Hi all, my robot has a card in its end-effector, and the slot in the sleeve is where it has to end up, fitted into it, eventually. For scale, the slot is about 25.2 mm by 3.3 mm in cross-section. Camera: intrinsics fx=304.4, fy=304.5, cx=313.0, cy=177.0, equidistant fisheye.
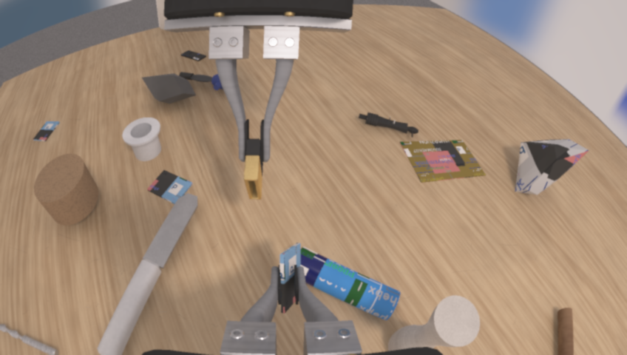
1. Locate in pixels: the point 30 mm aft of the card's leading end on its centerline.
(291, 300)
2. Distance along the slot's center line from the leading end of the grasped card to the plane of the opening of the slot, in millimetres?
32.1 mm
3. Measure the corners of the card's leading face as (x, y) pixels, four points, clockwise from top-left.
(279, 254), (296, 242), (300, 242), (283, 254)
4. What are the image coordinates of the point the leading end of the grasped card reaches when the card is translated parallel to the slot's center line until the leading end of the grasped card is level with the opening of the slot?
(290, 190)
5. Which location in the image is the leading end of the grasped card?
(290, 248)
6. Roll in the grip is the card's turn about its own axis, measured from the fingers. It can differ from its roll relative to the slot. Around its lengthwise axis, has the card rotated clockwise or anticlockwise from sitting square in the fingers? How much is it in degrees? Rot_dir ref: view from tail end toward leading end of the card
anticlockwise, 22°
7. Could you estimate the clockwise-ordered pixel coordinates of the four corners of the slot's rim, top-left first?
(247, 181), (254, 181), (257, 198), (252, 198)
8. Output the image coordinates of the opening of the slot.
(253, 190)
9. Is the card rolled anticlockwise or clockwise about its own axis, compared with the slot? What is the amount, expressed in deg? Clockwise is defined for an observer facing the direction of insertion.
anticlockwise, 22°
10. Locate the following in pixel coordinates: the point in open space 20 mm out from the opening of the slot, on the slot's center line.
(251, 225)
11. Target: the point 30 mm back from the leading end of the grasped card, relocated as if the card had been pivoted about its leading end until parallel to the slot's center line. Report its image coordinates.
(291, 306)
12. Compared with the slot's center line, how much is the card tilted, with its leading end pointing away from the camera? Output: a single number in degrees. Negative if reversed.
-27
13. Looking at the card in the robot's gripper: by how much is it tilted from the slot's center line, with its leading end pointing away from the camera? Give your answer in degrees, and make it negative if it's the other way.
-27
